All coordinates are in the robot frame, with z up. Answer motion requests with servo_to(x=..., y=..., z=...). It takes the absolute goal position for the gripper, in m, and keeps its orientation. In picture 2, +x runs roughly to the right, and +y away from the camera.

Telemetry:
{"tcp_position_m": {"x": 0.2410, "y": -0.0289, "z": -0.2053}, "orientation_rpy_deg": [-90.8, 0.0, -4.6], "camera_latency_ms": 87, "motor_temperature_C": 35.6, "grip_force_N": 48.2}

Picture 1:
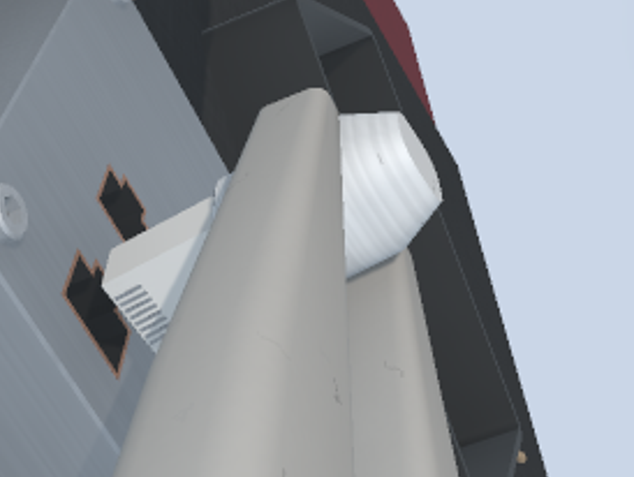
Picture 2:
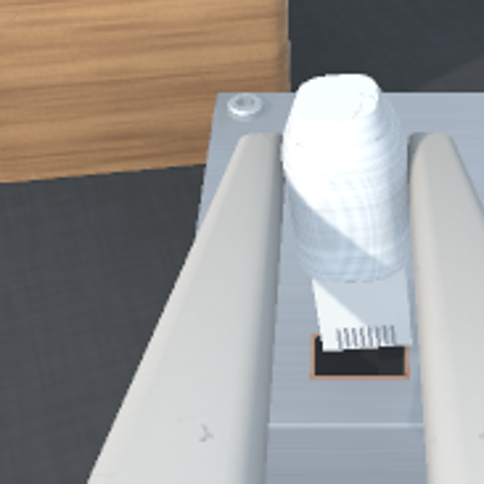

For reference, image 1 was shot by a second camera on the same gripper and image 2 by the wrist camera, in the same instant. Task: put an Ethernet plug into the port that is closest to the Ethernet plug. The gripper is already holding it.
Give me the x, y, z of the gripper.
{"x": 0.2410, "y": -0.0289, "z": -0.2053}
